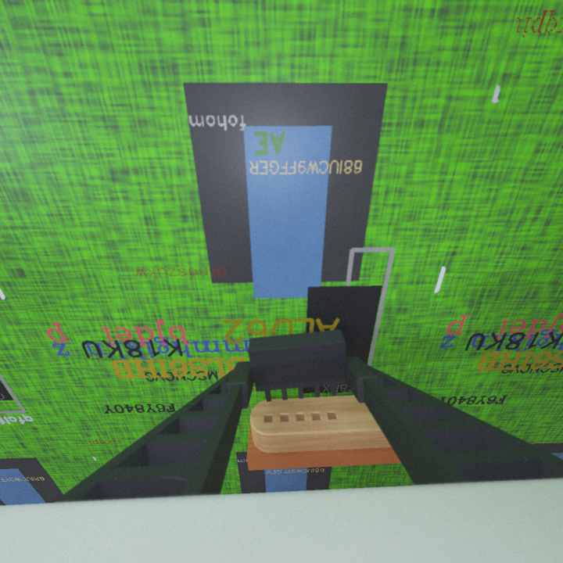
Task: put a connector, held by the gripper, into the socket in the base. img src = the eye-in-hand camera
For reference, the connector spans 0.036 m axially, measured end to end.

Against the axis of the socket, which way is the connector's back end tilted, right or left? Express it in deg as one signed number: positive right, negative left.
-4
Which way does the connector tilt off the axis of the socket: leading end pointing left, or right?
right
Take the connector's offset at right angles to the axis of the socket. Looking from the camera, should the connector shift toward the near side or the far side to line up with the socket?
Near side
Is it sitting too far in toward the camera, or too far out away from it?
Too far out away from it
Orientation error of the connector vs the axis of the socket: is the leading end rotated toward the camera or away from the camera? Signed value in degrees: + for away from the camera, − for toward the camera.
0
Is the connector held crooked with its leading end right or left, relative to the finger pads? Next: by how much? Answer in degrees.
4° right
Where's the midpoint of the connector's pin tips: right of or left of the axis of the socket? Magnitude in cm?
0.04 cm right
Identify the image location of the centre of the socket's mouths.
[300, 416]
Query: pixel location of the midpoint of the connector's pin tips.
[301, 396]
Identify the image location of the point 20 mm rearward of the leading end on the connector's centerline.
[298, 366]
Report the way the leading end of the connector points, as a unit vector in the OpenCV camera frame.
[0.10, 0.88, 0.47]
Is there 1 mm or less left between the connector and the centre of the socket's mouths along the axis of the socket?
no
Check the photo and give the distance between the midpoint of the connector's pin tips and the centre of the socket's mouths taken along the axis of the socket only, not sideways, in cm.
1.03
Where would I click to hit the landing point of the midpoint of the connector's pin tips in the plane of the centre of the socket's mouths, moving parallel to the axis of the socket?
[301, 410]
